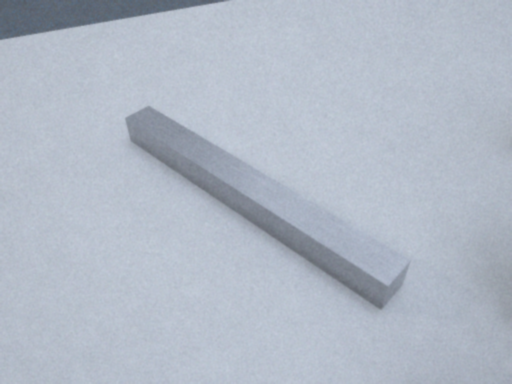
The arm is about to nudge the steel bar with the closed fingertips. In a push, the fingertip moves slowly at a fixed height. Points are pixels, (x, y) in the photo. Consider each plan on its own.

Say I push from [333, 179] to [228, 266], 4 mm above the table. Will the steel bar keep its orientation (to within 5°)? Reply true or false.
false

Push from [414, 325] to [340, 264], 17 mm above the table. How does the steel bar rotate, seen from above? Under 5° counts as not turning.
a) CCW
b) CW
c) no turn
c

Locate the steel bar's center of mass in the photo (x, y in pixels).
[243, 189]

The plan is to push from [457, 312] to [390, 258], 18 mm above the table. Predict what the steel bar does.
It slides along with almost no turn.

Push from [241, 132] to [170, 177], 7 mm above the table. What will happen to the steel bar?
It slides, and turns counterclockwise by about 20° (seen from above).

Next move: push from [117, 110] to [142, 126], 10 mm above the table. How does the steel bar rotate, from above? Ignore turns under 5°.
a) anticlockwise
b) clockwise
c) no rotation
c

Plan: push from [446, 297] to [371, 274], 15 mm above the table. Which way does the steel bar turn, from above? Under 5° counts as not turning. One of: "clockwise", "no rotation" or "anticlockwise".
no rotation
